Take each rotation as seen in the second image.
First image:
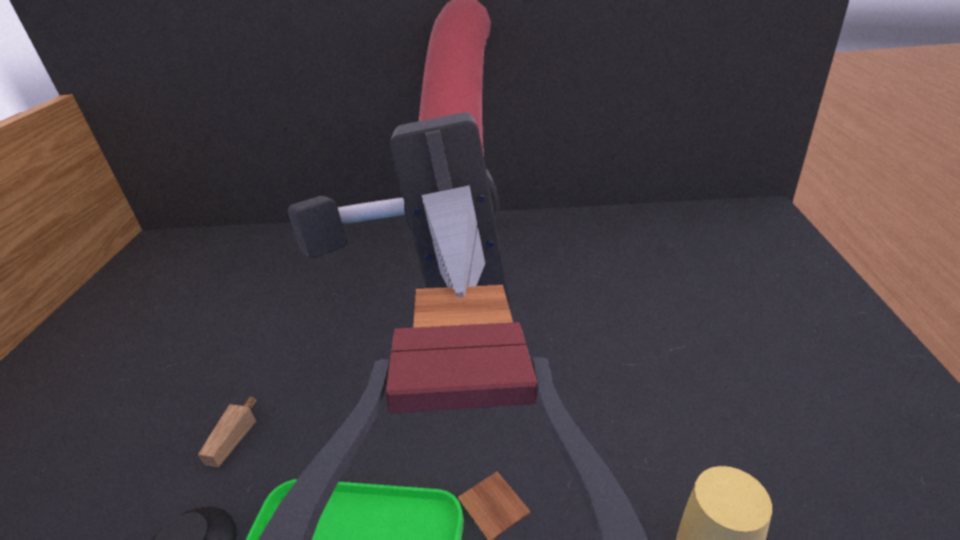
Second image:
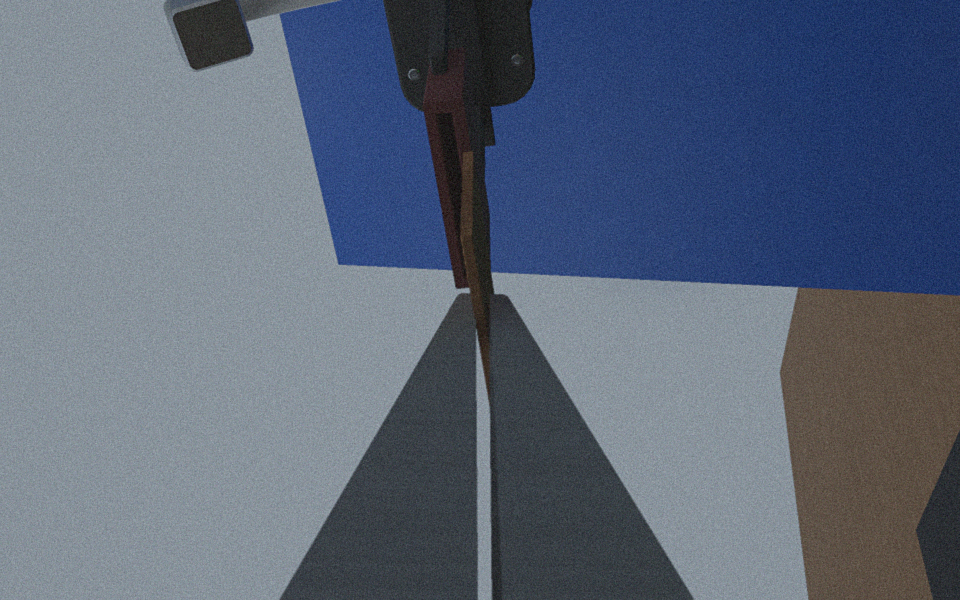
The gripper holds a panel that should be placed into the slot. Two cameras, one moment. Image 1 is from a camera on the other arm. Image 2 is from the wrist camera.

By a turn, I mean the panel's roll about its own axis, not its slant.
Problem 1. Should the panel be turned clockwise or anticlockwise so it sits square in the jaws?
Clockwise
